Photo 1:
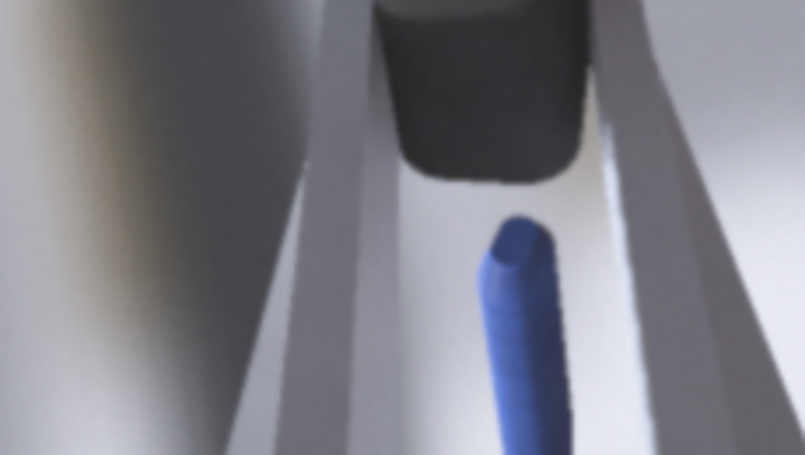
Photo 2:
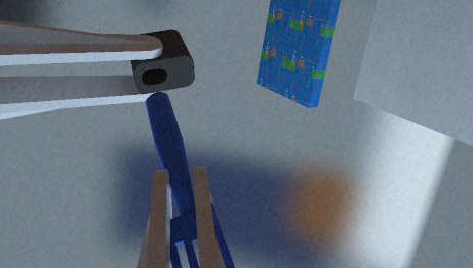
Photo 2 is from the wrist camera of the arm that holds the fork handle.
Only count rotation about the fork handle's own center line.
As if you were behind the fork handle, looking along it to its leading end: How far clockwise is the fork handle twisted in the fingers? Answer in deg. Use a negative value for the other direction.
-14
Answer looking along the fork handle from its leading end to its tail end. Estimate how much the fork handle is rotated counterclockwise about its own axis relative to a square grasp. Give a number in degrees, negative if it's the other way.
-14
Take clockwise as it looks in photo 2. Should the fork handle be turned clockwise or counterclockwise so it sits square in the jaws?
Clockwise
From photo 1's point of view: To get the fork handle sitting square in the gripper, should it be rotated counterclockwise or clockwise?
Counterclockwise
